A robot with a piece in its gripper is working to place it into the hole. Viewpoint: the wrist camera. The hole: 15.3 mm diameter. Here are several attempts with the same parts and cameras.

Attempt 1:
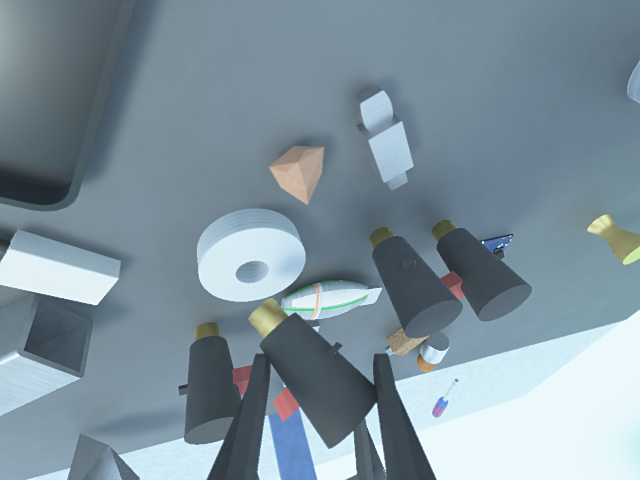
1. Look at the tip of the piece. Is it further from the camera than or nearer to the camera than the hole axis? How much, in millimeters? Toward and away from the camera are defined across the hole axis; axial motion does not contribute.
0.5 mm further
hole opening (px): (252, 272)

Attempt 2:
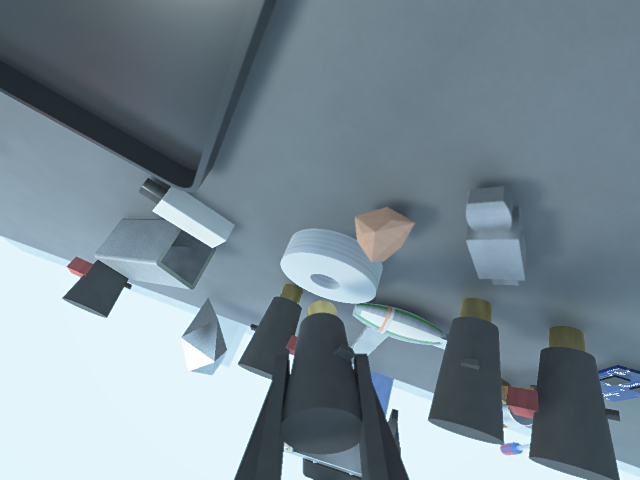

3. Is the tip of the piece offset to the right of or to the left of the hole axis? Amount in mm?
3.3 mm right
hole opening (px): (324, 281)

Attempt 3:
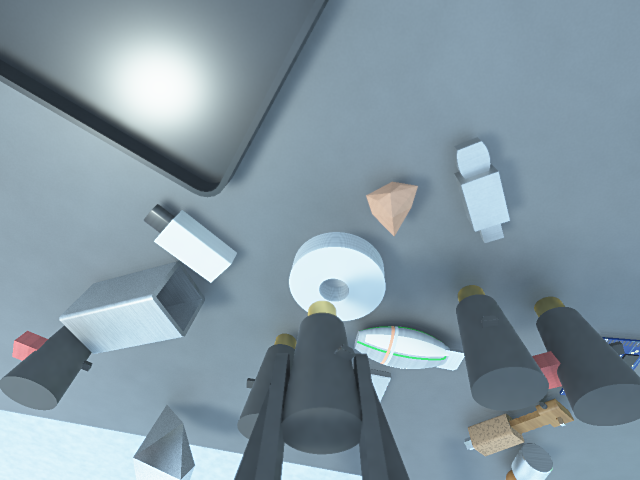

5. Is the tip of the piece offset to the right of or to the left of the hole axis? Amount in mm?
4.6 mm left
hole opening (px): (334, 290)

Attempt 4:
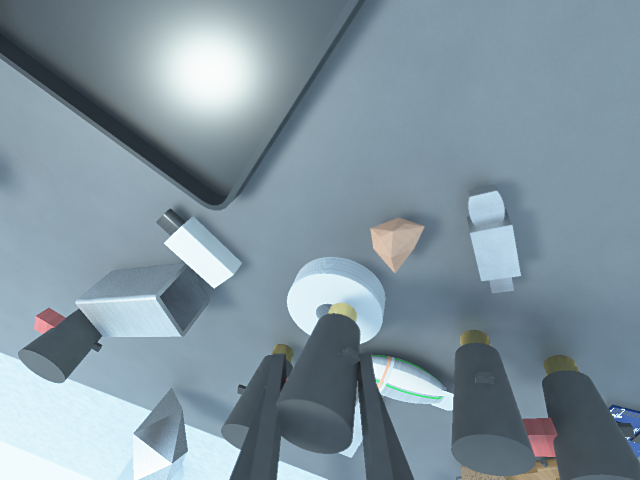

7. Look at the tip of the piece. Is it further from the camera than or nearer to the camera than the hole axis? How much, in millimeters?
9.5 mm nearer

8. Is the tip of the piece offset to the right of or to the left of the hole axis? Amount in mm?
5.6 mm right
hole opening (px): (330, 315)

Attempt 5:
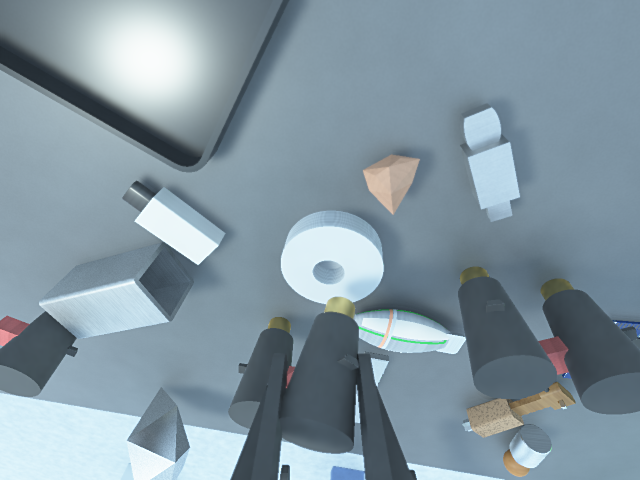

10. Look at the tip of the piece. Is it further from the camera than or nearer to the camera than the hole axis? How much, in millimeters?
8.7 mm further

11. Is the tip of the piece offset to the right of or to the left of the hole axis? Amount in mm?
7.1 mm right
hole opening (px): (328, 272)

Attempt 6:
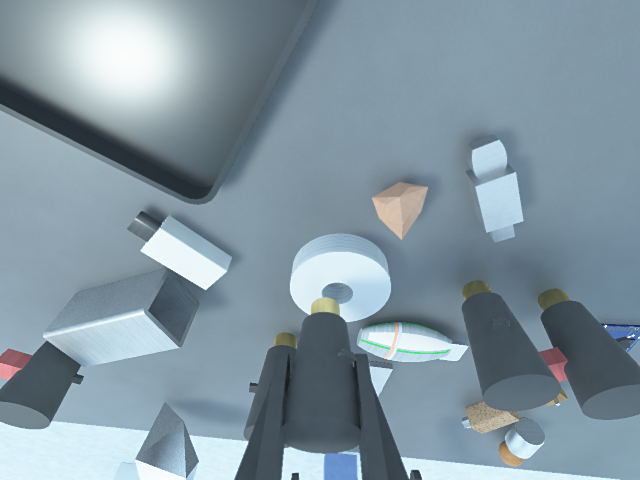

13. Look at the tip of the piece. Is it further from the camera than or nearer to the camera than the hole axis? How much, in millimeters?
0.1 mm nearer

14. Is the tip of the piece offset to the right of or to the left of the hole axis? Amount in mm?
5.6 mm left
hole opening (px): (337, 293)

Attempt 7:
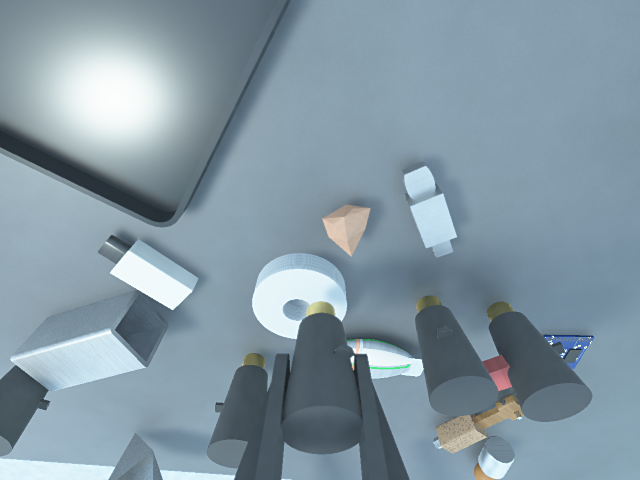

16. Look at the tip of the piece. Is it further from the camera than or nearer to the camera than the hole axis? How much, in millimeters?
11.1 mm nearer

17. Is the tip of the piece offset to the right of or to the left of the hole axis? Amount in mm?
11.5 mm right
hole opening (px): (297, 310)

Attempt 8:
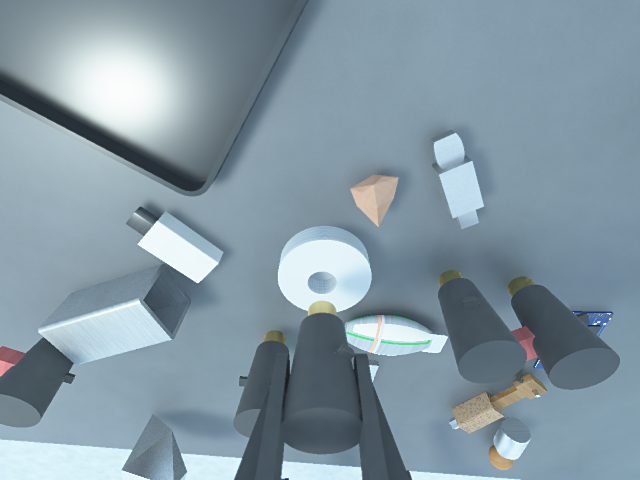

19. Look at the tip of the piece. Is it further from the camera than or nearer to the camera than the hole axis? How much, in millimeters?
0.0 mm

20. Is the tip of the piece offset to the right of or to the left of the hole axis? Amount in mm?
0.0 mm
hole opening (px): (322, 283)
